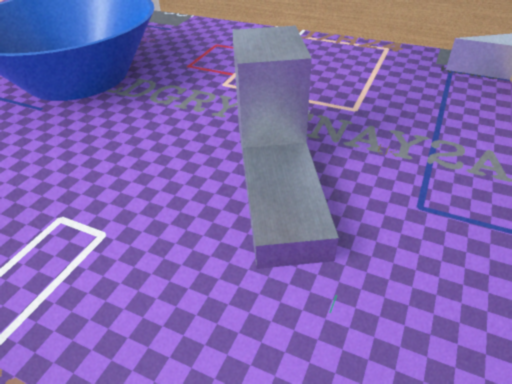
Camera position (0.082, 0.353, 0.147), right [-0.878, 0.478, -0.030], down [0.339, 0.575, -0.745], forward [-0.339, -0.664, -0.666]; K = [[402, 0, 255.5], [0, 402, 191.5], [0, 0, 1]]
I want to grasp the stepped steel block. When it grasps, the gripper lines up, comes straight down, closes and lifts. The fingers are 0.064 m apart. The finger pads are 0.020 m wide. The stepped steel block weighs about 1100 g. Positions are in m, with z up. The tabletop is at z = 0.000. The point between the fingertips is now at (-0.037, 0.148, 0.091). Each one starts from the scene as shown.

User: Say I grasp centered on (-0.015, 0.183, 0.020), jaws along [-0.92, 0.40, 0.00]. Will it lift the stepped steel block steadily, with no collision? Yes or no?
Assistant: Yes

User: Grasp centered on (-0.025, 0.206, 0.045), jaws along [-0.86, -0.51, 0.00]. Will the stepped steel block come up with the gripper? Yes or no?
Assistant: No

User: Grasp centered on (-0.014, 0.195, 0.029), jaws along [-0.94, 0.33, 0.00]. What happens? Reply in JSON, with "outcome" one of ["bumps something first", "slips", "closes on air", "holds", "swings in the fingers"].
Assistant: {"outcome": "holds"}
